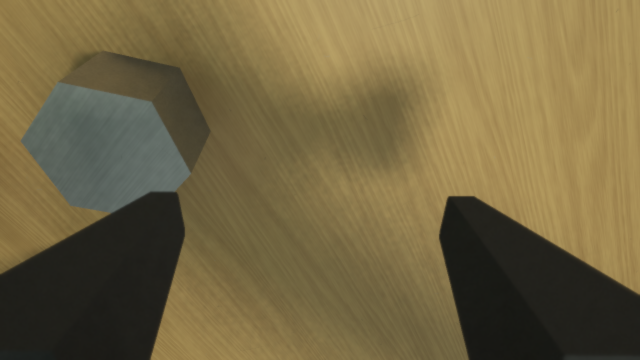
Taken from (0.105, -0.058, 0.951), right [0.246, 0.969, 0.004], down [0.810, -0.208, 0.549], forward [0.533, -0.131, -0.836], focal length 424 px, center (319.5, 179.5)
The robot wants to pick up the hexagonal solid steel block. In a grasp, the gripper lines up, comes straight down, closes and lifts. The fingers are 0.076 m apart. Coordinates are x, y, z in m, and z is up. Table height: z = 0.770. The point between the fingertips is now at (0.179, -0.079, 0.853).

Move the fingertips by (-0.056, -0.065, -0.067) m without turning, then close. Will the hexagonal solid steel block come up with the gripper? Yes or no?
No

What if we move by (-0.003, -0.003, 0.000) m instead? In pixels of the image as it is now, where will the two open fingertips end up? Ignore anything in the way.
(167, 206) and (431, 209)

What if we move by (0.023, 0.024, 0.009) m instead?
(281, 275) and (539, 278)
